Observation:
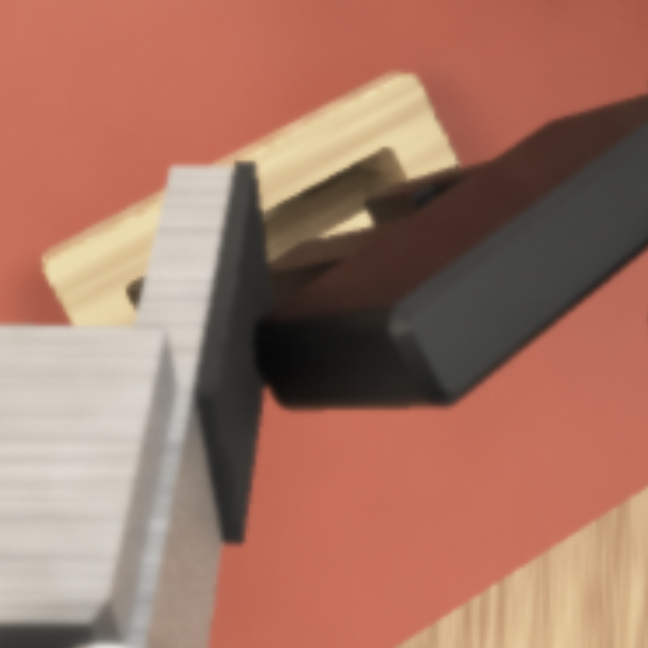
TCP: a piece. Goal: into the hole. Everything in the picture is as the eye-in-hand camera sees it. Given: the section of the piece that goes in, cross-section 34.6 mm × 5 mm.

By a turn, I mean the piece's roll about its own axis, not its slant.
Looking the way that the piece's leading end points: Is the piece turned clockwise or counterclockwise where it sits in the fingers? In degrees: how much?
34 degrees counterclockwise
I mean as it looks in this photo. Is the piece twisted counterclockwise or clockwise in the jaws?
counterclockwise
